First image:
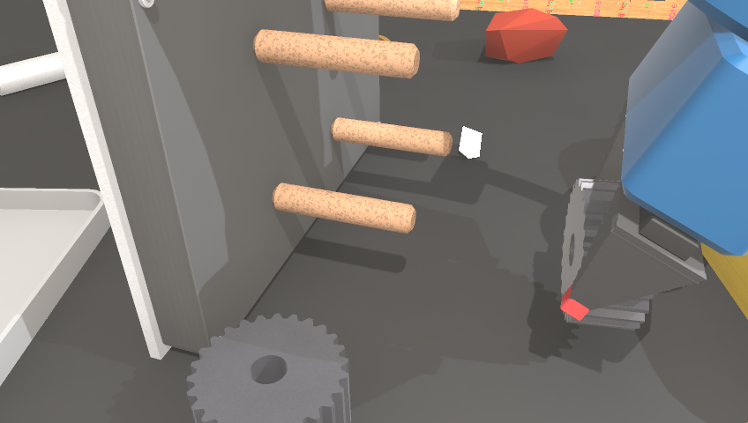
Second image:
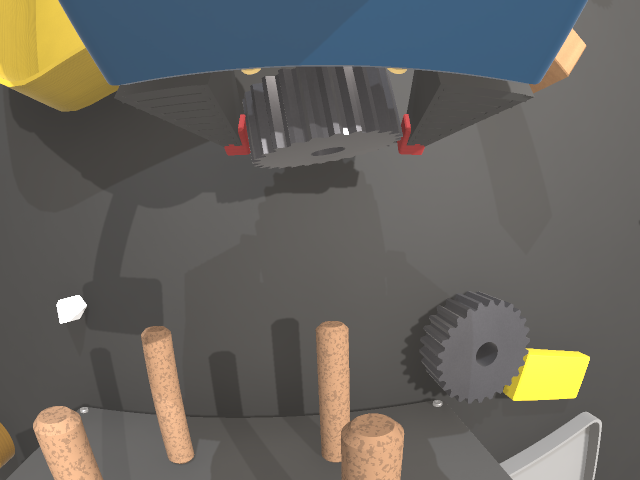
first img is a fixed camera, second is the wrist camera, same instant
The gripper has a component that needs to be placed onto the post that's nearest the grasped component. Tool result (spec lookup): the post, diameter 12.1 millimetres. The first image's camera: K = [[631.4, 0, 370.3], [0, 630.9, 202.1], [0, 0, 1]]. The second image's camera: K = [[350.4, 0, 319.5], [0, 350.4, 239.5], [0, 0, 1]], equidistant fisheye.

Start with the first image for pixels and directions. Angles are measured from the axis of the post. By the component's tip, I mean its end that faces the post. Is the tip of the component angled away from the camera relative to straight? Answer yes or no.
no
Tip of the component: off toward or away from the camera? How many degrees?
Toward, 6°
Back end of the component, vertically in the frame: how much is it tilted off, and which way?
5°, up
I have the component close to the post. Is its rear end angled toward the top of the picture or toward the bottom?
Top
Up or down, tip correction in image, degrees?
Up 5°
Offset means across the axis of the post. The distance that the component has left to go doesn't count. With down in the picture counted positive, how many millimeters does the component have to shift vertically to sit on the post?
-0.8 mm
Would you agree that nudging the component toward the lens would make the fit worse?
Yes
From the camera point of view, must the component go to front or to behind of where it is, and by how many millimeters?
To behind, 0.8 mm
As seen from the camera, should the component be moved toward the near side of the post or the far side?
far
